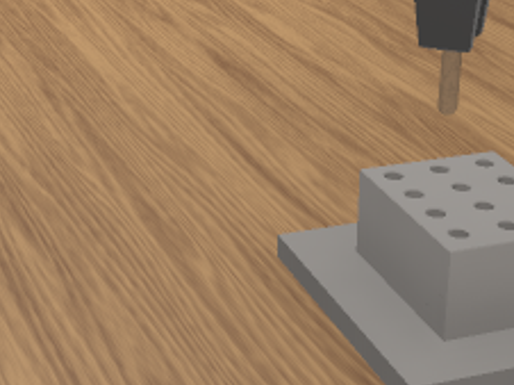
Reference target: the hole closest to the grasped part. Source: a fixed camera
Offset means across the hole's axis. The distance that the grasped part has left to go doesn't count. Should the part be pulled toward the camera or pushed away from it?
pushed
